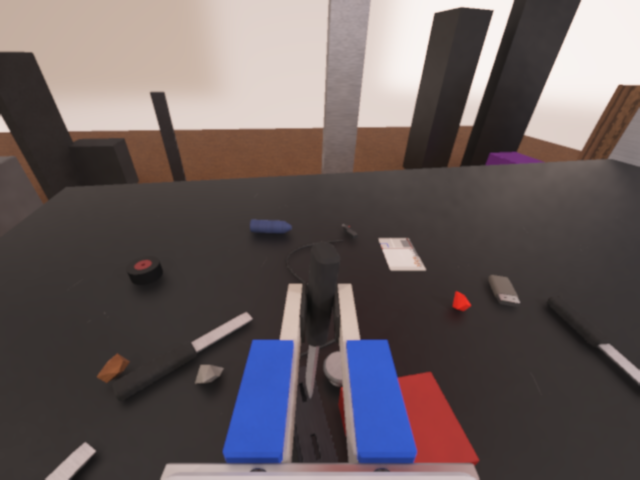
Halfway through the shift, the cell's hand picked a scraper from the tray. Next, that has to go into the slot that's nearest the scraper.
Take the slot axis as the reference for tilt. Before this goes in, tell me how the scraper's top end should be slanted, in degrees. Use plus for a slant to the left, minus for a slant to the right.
+3°
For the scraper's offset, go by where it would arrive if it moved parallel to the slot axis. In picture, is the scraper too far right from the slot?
Yes
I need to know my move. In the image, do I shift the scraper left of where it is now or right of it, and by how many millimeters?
Left of it, 4.3 mm
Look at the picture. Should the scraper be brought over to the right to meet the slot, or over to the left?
left
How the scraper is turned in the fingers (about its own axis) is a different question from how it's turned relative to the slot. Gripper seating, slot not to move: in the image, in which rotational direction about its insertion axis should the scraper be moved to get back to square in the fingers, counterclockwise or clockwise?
Clockwise
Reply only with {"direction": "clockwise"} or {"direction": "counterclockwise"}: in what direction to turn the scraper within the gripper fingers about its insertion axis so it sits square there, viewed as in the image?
{"direction": "clockwise"}
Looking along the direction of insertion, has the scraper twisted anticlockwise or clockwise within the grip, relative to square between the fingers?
anticlockwise
